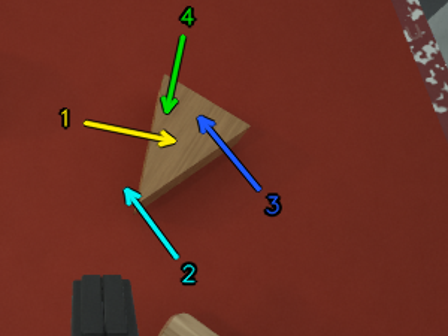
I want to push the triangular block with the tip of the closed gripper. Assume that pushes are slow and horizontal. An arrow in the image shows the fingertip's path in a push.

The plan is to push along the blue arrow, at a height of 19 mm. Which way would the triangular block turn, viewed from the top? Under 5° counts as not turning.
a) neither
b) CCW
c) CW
b
